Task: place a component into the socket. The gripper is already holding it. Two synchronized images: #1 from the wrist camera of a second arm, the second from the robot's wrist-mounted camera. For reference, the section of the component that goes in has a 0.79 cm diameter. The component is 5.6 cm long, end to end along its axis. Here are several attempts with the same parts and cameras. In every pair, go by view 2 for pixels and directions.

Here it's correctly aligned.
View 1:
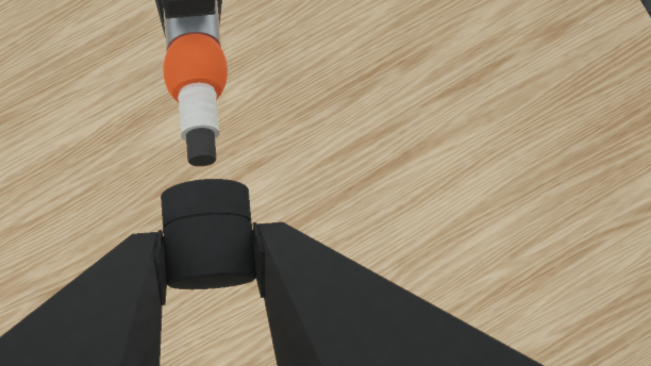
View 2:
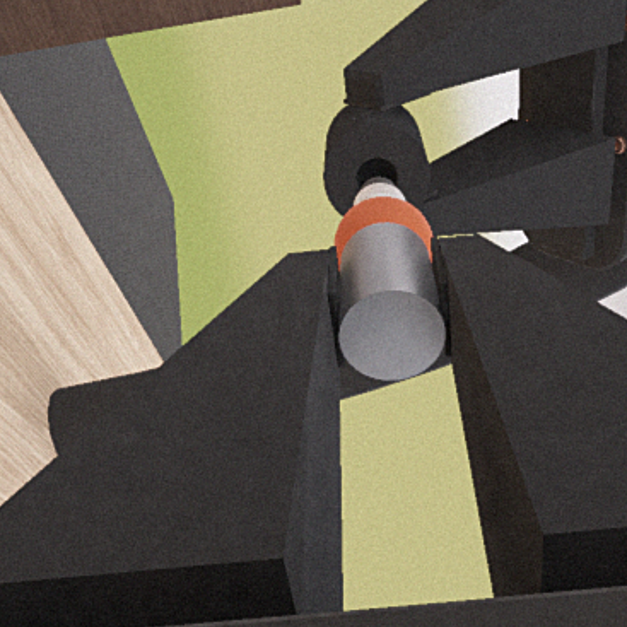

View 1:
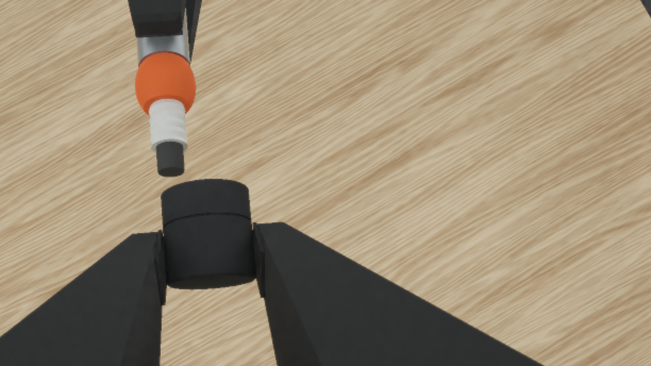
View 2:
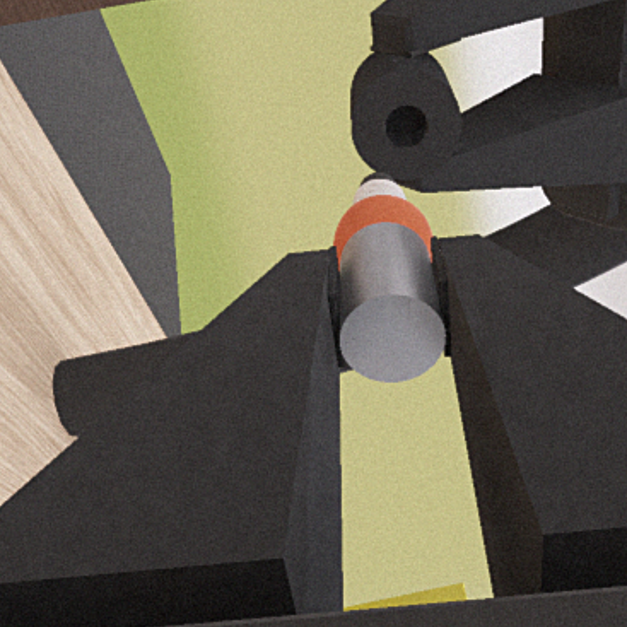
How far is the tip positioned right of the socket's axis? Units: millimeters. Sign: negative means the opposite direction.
-7.9
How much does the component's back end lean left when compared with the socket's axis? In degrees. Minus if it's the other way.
0
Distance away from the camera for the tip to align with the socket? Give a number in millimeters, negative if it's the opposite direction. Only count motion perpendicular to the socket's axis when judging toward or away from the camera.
-8.6
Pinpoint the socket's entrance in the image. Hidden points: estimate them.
(406, 127)

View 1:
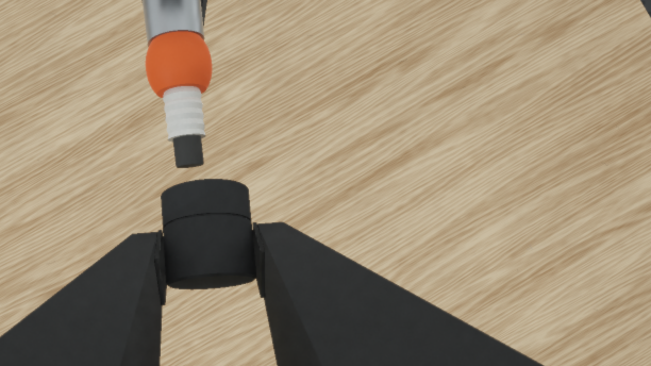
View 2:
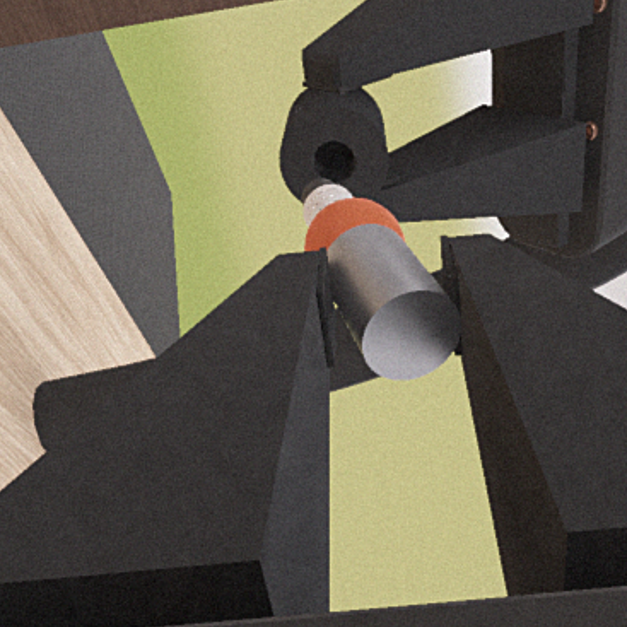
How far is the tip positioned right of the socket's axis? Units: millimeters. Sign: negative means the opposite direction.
-2.5
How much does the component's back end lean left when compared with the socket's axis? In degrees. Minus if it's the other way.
-16
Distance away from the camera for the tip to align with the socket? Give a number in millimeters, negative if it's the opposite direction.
-4.0
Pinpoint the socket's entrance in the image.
(334, 162)

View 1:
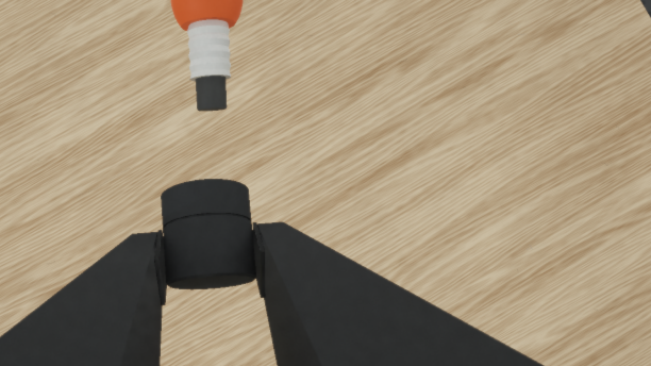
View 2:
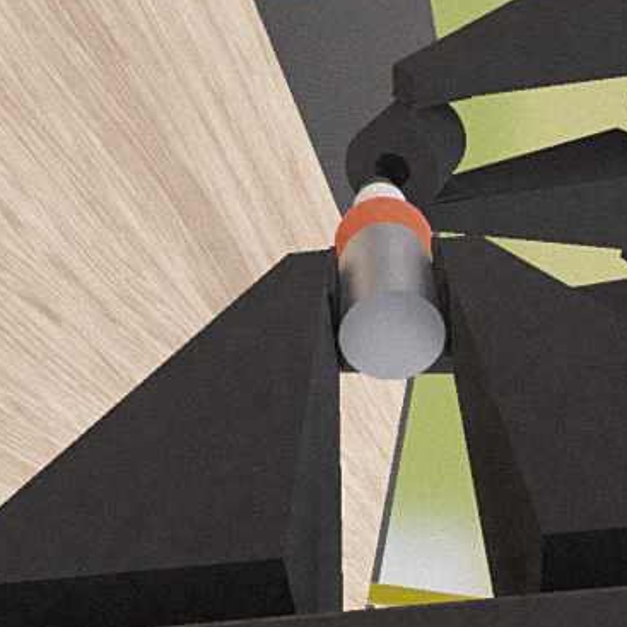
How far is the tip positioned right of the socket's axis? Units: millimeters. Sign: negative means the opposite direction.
5.0
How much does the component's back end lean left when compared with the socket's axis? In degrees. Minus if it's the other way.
-23
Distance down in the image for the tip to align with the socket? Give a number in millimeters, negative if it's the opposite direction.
4.1
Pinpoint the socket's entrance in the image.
(391, 171)
